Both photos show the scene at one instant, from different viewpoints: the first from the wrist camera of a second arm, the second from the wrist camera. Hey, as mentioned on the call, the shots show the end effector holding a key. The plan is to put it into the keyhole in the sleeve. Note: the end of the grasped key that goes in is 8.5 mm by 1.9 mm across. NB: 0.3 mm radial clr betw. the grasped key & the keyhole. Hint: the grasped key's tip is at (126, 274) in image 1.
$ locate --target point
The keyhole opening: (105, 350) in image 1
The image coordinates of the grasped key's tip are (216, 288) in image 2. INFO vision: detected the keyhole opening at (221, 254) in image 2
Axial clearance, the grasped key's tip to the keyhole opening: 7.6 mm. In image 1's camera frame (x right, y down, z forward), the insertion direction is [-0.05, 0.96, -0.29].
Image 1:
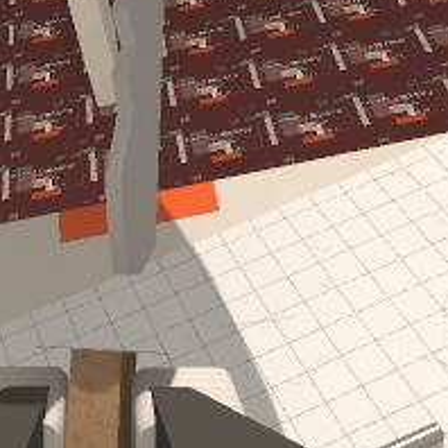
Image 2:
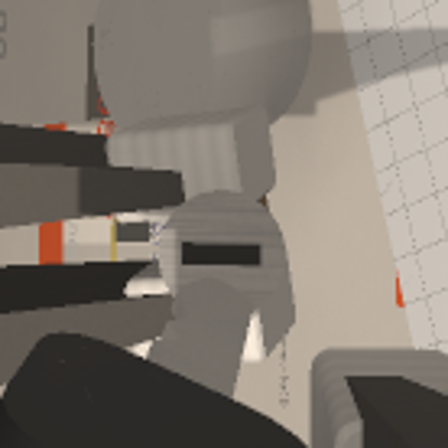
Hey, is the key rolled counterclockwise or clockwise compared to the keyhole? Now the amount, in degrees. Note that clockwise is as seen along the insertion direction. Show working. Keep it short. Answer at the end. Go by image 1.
Across its tip, its midline runs from (118, 273) to (134, 274)
Matched to the keyhole, that would run from (117, 273) to (136, 274)
So it's rolled about 22° clockwise
Answer: Clockwise, 22°
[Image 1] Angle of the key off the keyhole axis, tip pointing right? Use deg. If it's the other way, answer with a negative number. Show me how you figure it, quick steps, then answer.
Tip at (126, 274)
20 mm back along its center line: (134, 83)
If it were straight, that would be at (136, 87)
The difference has a component of 1.6 px left
At about 9.22 px/mm, that's 1.6 / 9.22 = 0.2 mm
Its back end leans asin(0.2 / 20) = 1° that way, so its tip points right
Answer: 1
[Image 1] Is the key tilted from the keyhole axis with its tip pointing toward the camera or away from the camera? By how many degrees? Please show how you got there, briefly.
If it were straight, the key would be seen about 94° from end-on
It's seen about 88° from end-on
Its back end leans 94 - 88 = 6° toward the camera, so its tip points away from the camera
Answer: Away, 6°
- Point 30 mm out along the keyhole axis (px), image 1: (121, 67)
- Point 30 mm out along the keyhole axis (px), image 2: (223, 332)
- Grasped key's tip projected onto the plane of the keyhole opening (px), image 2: (216, 270)
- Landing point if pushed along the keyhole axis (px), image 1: (123, 351)
